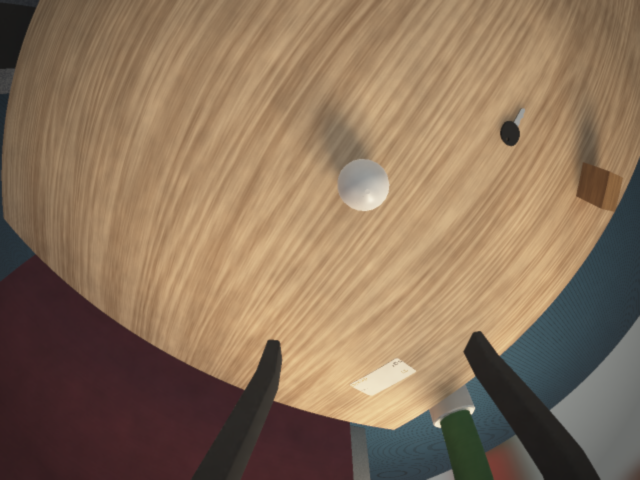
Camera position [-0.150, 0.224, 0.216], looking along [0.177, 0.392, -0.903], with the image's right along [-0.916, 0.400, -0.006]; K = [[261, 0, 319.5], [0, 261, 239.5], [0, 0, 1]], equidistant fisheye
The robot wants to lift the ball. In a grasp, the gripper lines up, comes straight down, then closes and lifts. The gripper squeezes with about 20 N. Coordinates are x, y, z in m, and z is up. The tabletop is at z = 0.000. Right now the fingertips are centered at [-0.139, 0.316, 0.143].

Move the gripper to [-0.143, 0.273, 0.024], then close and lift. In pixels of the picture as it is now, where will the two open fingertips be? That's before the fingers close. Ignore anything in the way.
[281, 186] and [394, 189]

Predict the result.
It's held firmly, and lifts cleanly.

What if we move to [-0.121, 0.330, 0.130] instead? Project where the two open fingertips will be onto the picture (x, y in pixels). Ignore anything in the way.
[267, 355] and [430, 352]

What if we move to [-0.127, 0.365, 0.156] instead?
[306, 424] and [457, 410]
